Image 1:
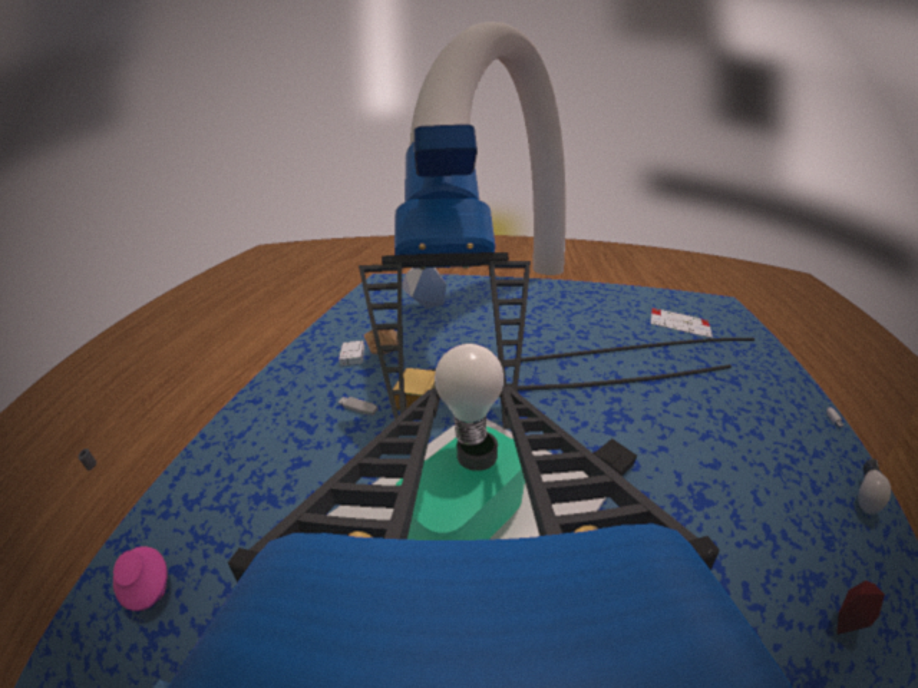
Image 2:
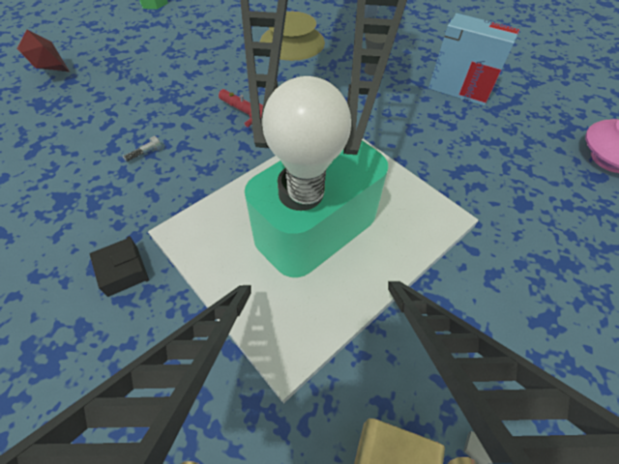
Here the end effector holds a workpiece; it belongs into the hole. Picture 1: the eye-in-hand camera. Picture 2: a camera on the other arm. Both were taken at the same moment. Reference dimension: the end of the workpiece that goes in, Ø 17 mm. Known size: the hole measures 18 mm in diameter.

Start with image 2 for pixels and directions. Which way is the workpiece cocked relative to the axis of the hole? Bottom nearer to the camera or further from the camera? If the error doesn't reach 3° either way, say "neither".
neither
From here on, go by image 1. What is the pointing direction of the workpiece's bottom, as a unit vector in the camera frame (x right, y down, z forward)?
[0.04, 0.87, 0.50]
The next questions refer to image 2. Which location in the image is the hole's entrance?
(300, 179)
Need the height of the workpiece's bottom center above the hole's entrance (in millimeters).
0.1 mm
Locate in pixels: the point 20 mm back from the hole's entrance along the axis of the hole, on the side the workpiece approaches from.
(300, 146)
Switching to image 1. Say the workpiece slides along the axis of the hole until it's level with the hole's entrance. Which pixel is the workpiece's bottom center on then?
(470, 434)
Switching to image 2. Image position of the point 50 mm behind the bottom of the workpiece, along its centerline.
(307, 92)
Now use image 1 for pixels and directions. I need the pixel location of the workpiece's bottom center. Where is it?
(470, 434)
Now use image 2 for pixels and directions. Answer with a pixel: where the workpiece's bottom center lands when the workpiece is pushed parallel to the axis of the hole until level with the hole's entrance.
(306, 190)
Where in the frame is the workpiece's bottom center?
(306, 190)
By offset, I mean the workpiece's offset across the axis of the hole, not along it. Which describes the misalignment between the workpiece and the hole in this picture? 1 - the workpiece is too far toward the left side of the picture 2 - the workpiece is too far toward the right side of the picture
2
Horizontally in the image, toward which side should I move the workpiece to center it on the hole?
The left.
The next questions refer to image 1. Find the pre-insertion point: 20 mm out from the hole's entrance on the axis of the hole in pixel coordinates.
(476, 414)
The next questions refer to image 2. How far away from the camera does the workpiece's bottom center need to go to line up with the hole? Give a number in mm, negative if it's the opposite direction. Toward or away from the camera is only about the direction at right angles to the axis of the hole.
6.9
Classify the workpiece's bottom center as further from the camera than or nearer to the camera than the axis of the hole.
Nearer
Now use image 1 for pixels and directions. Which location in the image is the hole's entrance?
(477, 443)
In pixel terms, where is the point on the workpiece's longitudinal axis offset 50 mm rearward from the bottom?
(468, 354)
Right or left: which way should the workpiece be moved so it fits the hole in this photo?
right
